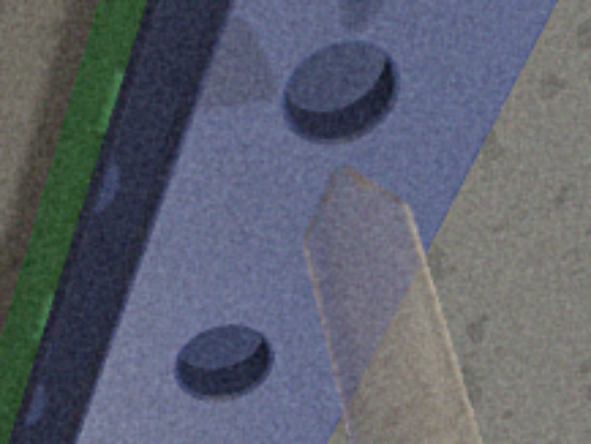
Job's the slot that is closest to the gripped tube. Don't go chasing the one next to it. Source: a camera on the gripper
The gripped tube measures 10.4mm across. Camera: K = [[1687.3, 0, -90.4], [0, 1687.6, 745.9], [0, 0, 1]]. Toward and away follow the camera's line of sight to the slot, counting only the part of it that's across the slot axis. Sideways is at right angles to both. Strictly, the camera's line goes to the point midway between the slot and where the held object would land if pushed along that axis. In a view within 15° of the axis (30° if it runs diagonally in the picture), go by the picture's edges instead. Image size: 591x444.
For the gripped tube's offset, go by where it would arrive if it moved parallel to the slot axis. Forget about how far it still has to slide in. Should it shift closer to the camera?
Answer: Yes
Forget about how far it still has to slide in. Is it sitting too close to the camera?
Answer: No
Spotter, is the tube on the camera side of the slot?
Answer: No
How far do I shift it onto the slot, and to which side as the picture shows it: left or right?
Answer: 2.0 mm to the right
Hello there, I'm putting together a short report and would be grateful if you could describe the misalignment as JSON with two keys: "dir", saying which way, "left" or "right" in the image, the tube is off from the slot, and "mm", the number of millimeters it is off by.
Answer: {"dir": "left", "mm": 2.0}
